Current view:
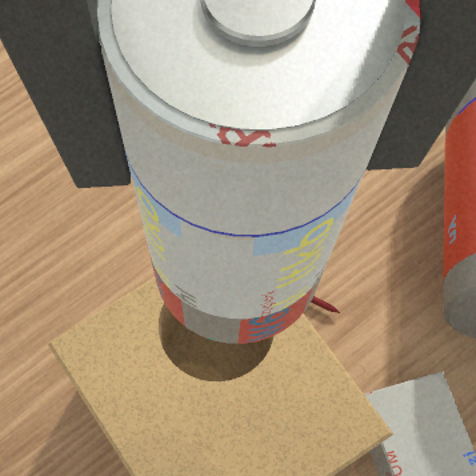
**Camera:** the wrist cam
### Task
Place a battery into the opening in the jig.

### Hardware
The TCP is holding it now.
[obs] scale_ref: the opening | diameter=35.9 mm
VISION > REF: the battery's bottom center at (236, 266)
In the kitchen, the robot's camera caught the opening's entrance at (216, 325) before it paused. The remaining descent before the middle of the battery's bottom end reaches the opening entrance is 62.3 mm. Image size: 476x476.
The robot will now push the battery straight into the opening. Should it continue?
Not yet. Move the battery 4.4 mm to the left and 9.8 mm away from the viewer. Then guide it straight in.
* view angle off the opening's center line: 19.8°
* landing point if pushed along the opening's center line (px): (229, 356)
